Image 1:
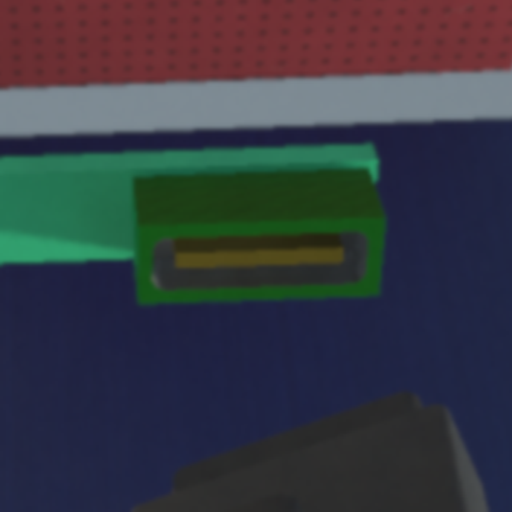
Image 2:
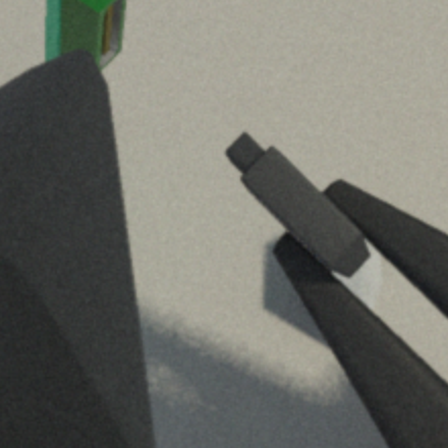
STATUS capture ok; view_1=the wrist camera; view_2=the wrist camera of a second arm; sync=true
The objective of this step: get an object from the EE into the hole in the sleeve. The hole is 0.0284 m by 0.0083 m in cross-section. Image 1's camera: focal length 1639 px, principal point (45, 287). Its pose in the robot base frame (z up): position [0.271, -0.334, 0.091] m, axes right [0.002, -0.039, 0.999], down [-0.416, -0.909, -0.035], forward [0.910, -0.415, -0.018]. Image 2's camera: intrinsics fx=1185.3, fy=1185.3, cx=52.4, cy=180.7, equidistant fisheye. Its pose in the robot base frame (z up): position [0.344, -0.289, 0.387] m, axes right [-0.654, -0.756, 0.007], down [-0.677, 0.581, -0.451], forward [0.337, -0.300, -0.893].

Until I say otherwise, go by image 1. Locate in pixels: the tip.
(302, 457)
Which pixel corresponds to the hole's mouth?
(259, 261)
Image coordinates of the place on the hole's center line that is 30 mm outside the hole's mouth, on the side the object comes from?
(288, 400)
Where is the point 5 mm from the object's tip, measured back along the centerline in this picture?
(303, 484)
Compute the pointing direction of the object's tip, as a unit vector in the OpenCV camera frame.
[0.11, -0.46, 0.88]
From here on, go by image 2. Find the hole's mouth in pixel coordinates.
(111, 33)
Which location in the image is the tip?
(237, 147)
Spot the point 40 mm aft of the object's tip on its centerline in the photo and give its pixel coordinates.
(345, 254)
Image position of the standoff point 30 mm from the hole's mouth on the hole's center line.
(198, 93)
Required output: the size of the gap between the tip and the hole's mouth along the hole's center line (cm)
4.76 cm
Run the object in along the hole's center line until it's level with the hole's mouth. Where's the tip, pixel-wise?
(97, 49)
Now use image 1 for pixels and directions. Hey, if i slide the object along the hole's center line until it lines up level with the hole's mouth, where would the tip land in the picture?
(253, 222)
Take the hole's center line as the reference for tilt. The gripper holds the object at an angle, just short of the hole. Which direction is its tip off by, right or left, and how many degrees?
Right, 5 degrees
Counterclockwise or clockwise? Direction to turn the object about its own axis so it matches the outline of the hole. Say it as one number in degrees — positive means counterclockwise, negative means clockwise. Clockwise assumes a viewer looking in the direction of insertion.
-25
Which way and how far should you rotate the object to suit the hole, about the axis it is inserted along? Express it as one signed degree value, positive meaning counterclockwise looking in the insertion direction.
-25°
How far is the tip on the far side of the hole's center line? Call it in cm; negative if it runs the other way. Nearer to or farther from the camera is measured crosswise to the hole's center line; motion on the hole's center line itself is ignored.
-0.61
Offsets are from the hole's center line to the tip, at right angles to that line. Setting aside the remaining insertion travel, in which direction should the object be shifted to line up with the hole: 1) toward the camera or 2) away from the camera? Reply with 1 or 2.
2
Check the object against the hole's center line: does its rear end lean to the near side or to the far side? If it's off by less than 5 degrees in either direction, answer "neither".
near side
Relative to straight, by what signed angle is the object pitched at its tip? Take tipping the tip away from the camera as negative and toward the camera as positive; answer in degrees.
-8°
